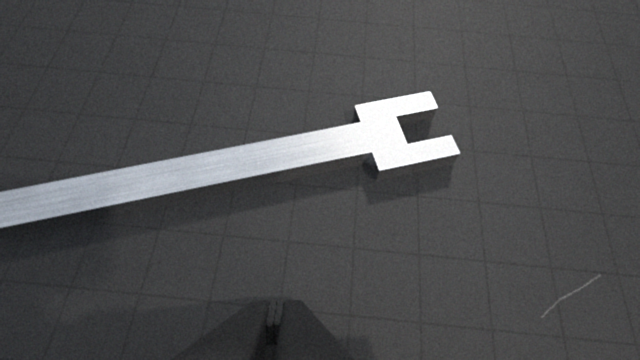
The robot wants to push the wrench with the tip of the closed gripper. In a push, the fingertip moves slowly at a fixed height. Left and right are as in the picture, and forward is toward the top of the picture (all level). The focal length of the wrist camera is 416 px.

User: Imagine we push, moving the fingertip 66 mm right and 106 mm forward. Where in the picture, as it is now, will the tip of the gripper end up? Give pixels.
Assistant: [425, 82]

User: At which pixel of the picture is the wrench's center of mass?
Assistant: [254, 165]

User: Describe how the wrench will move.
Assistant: It slides, and turns counterclockwise by about 25° (seen from above).
